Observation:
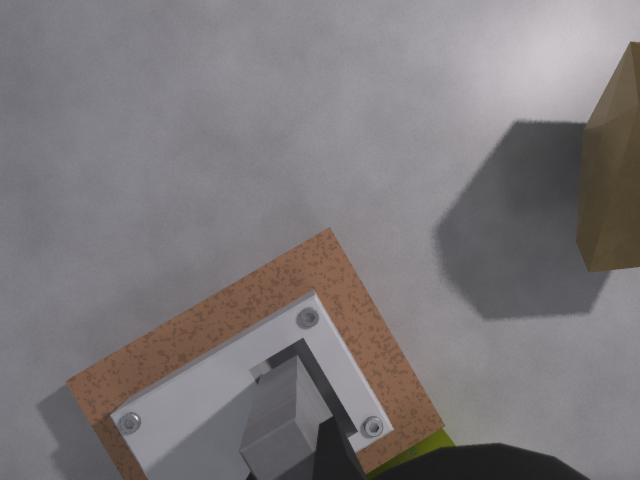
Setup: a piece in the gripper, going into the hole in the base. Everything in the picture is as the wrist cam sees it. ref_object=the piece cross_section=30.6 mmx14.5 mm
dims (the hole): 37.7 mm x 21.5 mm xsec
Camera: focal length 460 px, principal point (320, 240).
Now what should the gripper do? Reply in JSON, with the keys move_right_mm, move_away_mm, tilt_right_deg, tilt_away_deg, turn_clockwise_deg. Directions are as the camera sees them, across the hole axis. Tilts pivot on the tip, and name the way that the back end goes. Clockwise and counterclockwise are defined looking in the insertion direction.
{"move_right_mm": 0.8, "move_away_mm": -0.8, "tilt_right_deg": 0, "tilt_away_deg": 0, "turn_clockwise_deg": 0}
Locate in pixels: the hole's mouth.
(303, 400)
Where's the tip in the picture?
(301, 403)
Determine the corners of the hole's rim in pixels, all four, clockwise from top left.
(248, 369), (303, 337), (358, 431), (304, 464)
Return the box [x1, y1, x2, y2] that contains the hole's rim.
[248, 337, 358, 464]
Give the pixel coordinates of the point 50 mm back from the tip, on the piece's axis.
(302, 478)
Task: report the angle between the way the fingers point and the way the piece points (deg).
0.0°
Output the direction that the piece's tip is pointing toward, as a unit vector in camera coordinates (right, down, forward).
[-0.04, 0.01, 1.00]
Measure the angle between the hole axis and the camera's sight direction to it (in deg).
18.9°
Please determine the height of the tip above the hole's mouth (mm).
0.2 mm
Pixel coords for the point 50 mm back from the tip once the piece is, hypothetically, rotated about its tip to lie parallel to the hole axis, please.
(302, 477)
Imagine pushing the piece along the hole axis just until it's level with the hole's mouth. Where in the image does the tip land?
(301, 403)
